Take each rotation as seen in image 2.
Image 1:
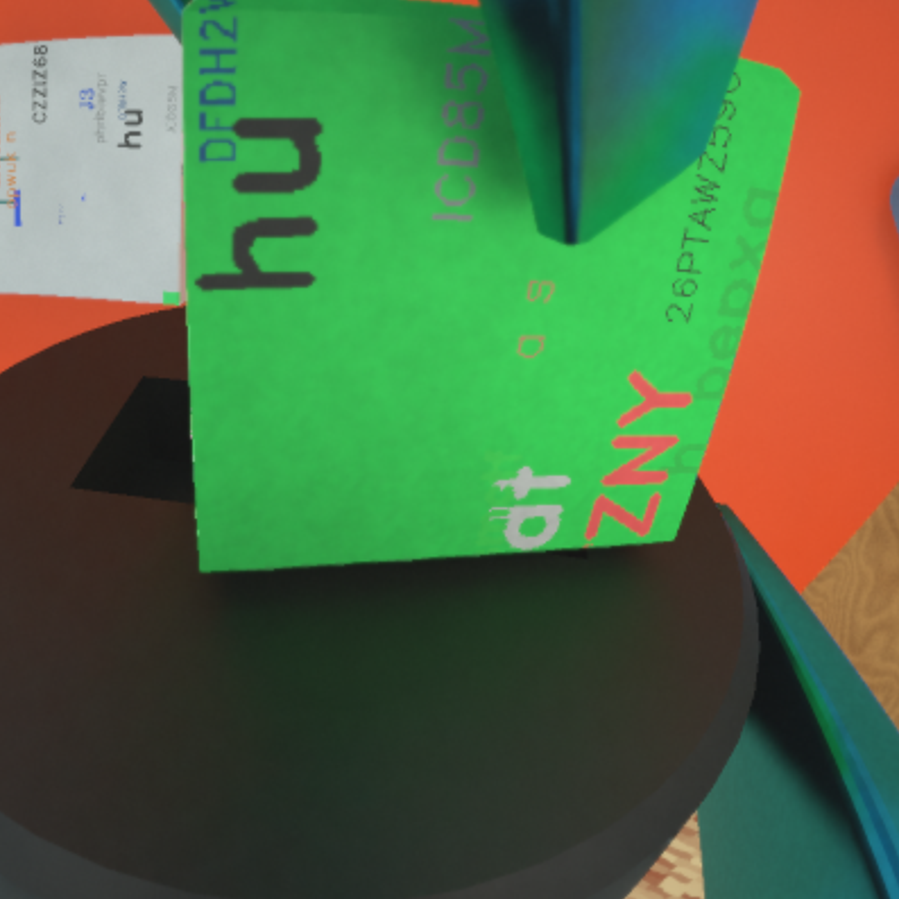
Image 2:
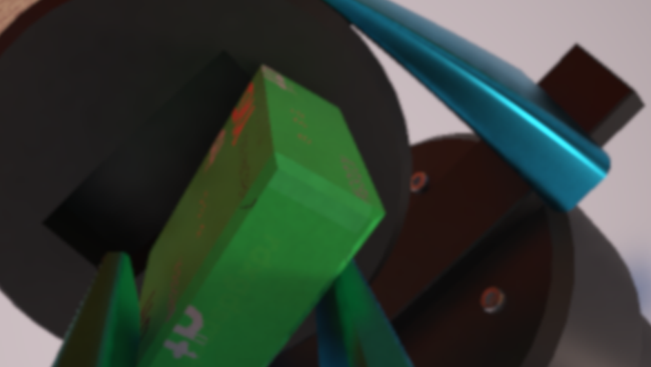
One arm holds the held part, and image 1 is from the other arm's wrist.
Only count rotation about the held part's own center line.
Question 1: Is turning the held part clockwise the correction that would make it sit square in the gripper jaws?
No
